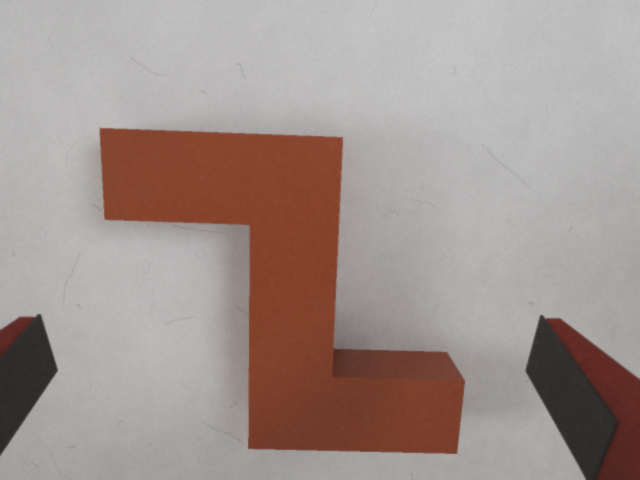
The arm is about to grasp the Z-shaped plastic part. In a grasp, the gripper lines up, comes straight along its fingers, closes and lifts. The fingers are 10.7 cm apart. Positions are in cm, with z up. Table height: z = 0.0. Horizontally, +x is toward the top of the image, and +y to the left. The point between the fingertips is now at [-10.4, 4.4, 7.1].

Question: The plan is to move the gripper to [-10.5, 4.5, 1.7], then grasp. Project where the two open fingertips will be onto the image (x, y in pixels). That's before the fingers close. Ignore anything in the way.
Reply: [137, 276] and [458, 277]

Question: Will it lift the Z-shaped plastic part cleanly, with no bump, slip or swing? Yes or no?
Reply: Yes
